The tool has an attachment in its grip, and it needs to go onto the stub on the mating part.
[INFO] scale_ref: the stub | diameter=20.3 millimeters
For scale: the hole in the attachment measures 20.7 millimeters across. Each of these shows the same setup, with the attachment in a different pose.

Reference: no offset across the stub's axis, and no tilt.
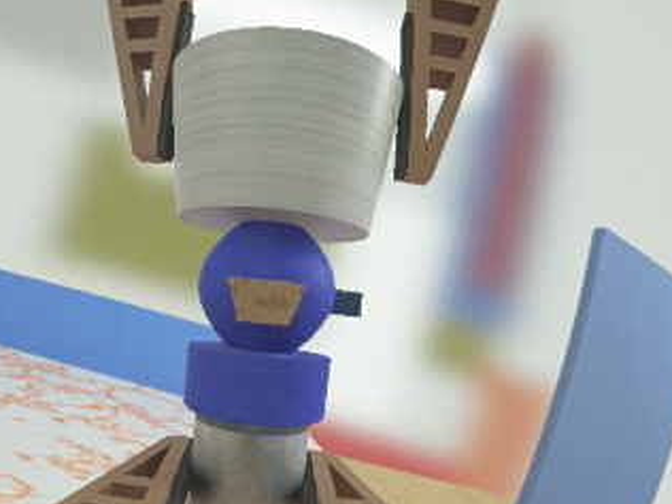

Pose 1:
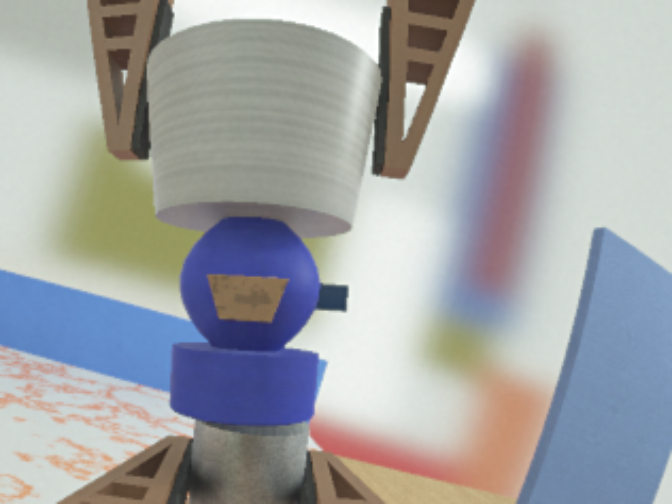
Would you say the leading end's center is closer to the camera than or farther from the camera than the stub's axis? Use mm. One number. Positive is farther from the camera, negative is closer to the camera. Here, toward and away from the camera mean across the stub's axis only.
-1.9
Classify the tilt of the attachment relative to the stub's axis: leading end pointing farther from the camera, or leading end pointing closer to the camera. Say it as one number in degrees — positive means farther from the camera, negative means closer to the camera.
0
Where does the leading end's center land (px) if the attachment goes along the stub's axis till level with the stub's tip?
(240, 421)

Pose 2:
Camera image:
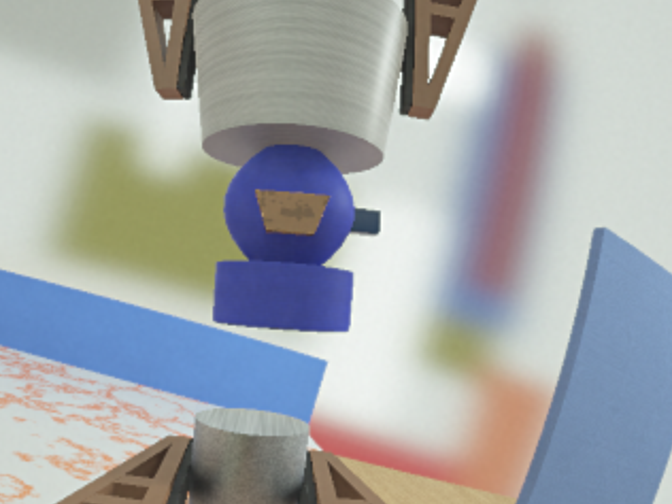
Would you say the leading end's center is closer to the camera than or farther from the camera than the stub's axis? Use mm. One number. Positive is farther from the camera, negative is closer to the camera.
4.4
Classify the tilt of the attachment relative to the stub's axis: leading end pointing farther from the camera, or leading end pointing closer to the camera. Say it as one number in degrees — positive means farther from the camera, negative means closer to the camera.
1
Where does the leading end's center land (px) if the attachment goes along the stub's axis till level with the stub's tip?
(270, 417)

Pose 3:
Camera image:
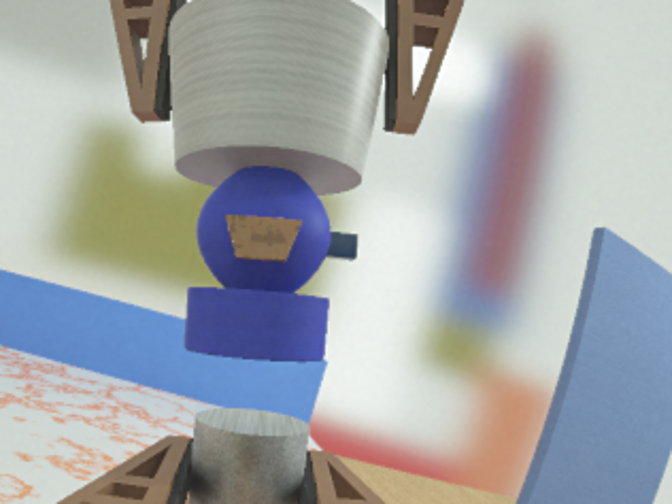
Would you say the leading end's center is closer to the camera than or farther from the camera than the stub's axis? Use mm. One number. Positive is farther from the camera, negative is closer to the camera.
1.8
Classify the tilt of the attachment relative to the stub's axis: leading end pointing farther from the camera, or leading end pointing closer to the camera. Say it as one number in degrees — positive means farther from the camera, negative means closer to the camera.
0
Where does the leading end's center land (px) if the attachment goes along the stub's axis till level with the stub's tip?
(247, 418)

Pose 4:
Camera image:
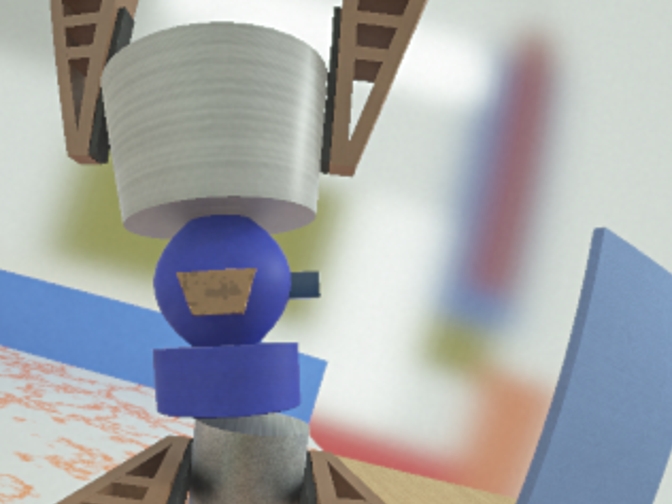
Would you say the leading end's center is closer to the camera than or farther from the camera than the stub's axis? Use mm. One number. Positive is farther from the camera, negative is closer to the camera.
-1.6
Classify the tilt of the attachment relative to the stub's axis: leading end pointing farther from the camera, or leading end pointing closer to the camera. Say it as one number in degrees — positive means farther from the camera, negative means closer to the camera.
-3
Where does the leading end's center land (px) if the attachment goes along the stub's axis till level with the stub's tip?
(227, 420)

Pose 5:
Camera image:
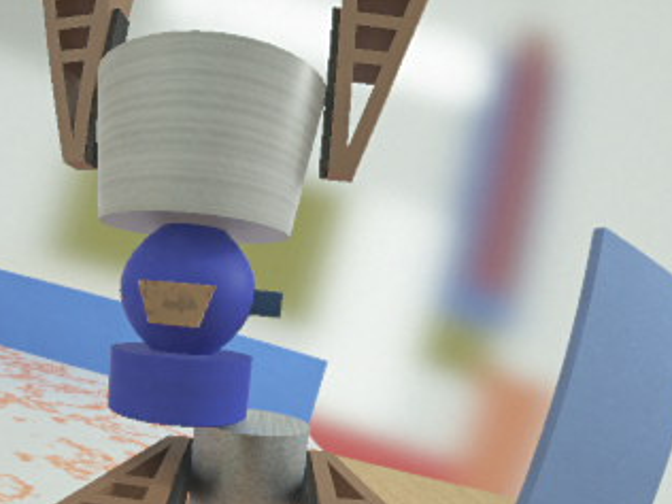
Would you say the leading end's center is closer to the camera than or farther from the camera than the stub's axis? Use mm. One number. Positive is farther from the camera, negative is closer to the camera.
1.2
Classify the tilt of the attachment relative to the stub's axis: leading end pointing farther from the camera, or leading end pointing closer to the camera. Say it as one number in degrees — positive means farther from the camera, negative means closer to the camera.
0
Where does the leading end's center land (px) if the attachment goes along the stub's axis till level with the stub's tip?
(176, 412)

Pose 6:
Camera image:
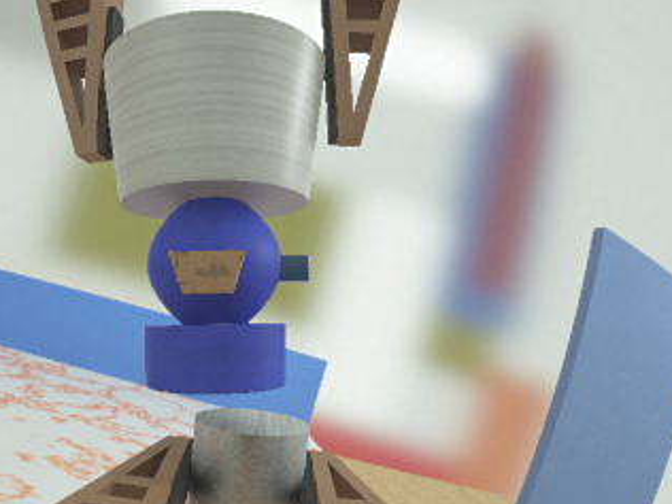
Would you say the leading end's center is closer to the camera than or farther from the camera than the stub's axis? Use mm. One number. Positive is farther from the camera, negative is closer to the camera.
1.4
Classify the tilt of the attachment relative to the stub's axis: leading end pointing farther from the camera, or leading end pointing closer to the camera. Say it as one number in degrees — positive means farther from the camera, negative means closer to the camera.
-1
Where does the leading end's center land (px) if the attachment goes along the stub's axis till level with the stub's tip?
(213, 415)

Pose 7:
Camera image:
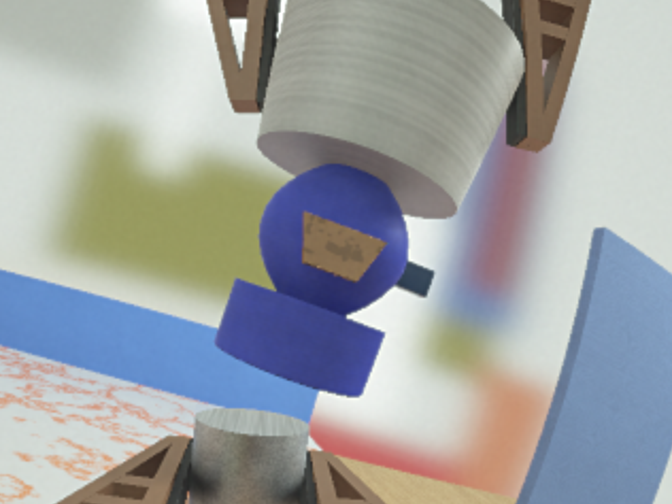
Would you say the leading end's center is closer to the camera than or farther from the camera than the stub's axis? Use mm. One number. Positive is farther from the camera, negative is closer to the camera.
-8.0
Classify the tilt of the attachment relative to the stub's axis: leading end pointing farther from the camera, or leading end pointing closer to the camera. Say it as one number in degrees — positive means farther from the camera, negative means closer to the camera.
2
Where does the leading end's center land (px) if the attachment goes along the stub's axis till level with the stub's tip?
(280, 434)
